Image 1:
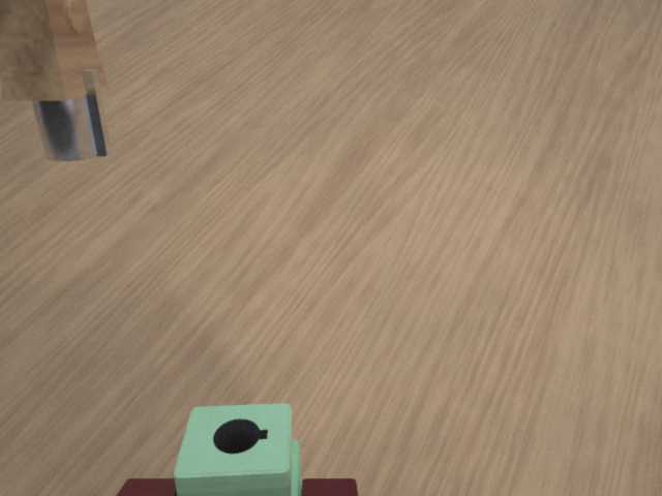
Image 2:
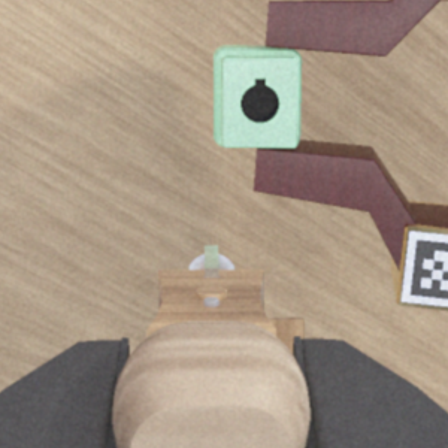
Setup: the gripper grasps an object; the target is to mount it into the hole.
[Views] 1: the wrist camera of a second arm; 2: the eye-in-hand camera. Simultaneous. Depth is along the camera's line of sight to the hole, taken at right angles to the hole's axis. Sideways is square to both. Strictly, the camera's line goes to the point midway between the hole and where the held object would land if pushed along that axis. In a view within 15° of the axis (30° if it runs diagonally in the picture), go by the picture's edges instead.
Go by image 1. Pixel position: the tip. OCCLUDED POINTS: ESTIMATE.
(74, 155)
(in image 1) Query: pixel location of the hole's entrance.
(236, 435)
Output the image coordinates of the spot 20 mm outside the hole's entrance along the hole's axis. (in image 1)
(227, 334)
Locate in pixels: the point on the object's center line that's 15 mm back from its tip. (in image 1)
(50, 42)
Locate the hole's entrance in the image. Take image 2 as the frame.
(260, 103)
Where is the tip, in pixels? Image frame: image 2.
(211, 276)
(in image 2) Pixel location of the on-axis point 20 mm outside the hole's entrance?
(266, 116)
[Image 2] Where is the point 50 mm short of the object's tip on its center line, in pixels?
(211, 440)
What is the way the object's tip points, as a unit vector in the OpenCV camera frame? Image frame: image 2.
[-0.03, -0.18, 0.98]
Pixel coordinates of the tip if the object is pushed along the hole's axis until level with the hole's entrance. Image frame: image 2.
(211, 207)
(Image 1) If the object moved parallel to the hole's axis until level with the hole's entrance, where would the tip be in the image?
(126, 400)
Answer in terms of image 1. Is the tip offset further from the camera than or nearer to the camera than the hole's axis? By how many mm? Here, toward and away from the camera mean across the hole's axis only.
Further, 15.5 mm
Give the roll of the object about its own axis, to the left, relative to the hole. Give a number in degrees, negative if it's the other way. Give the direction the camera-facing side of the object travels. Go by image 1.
0
